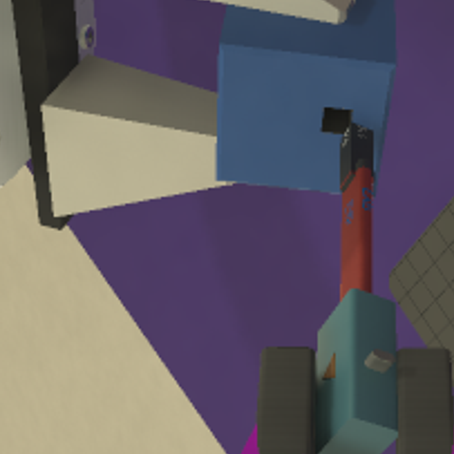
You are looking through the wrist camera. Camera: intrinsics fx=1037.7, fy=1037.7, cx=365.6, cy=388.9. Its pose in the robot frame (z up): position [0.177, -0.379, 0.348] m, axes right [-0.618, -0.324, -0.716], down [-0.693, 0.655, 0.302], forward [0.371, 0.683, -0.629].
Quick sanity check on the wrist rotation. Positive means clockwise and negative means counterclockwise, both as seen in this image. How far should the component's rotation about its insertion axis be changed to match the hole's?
-20°

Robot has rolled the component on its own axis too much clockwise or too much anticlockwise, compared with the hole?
clockwise

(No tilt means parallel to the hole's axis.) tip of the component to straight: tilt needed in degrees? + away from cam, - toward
+7°

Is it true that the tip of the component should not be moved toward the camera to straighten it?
Yes

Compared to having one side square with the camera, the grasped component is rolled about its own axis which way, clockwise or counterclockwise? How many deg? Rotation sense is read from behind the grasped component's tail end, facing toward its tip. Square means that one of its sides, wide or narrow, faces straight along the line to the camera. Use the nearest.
clockwise, 27°

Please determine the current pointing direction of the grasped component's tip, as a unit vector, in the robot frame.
[0.78, -0.11, -0.62]

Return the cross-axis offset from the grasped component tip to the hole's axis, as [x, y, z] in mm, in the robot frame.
[2.7, -0.6, 3.1]

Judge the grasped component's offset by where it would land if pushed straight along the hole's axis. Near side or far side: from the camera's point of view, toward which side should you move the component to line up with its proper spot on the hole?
Near side

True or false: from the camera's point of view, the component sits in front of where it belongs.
False

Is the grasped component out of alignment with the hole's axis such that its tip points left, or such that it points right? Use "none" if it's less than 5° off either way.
none

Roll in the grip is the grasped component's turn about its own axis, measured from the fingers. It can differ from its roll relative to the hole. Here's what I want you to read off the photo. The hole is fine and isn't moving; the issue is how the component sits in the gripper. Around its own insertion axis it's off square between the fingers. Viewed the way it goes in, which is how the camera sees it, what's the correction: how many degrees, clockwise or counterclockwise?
27 degrees counterclockwise

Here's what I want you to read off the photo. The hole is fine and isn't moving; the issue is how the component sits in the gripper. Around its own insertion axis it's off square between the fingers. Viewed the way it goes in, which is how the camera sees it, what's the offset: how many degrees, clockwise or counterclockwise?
27 degrees clockwise

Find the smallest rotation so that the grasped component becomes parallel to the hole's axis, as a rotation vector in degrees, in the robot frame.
[4, 3, 5]
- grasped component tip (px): [357, 134]
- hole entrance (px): [336, 121]
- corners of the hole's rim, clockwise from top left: [324, 107], [352, 110], [349, 134], [321, 131]
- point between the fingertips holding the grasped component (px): [355, 366]
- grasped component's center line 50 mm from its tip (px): [355, 347]
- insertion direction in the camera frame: [0.01, -0.72, 0.69]
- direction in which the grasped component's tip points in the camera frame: [0.00, -0.80, 0.61]
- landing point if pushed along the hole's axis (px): [357, 130]
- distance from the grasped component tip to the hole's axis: 4.1 mm
